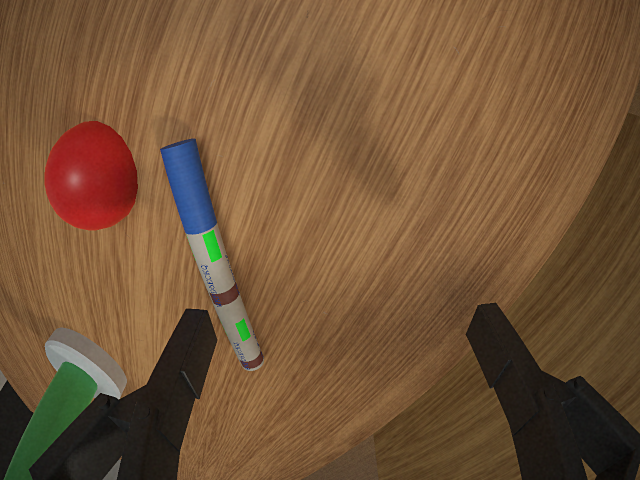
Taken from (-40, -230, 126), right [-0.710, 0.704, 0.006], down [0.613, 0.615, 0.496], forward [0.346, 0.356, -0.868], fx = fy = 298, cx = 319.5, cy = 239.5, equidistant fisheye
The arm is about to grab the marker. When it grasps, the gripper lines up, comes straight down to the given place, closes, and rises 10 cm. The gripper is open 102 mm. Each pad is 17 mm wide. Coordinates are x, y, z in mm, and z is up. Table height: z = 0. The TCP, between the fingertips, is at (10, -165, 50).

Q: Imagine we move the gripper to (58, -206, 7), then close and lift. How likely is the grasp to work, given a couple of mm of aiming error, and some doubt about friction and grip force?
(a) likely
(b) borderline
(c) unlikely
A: b

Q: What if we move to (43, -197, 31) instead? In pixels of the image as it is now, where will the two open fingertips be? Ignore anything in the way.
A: (138, 290) and (355, 295)

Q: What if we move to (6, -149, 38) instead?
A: (257, 321) and (482, 312)
